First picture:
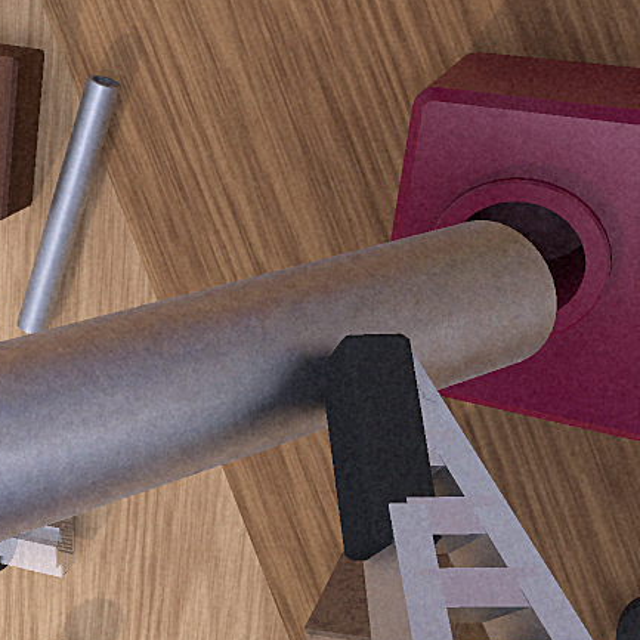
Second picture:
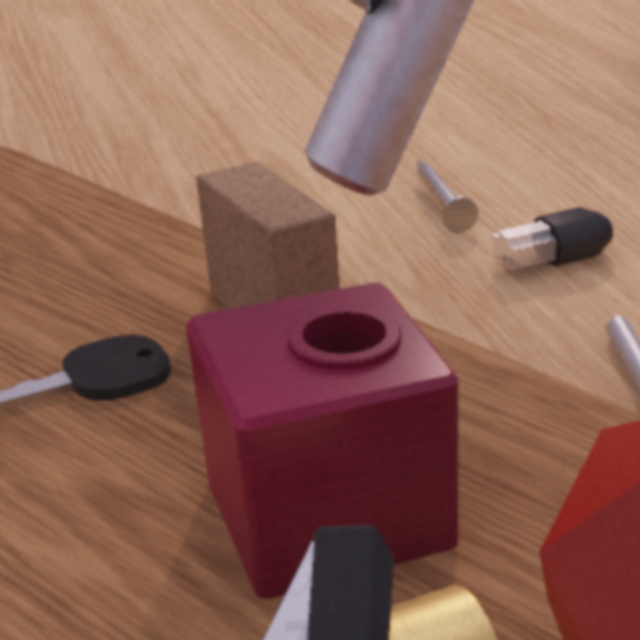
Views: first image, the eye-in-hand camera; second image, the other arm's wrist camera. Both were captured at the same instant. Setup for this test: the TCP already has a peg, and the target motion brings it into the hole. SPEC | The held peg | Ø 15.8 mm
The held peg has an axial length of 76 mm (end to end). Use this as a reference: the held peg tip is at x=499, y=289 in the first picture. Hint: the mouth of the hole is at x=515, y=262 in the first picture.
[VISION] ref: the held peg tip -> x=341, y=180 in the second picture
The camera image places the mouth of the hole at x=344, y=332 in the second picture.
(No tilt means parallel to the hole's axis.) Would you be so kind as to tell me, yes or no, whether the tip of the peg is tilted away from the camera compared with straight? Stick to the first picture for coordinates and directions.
No
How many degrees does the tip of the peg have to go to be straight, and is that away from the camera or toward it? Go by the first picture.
10°, away from the camera
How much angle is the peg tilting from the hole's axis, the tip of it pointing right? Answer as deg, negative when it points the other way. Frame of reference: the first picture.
28
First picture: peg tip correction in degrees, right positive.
-28
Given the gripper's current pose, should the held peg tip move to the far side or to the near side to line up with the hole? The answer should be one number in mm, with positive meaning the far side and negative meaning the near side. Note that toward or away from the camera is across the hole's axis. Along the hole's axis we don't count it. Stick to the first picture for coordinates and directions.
6.7
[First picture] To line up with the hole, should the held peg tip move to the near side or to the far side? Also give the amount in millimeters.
6.7 mm to the far side
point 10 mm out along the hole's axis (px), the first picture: x=506, y=282
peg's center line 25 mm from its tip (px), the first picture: x=332, y=339
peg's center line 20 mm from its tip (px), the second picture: x=389, y=74
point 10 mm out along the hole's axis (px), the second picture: x=341, y=287
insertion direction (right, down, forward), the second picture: [-0.03, 0.82, 0.58]
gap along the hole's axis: 34.6 mm
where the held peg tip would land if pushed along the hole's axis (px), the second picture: x=351, y=349
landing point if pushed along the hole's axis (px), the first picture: x=532, y=215
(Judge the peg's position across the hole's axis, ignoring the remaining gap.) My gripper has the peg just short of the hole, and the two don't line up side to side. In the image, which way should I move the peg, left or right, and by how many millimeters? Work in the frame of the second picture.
Left, 1.0 mm
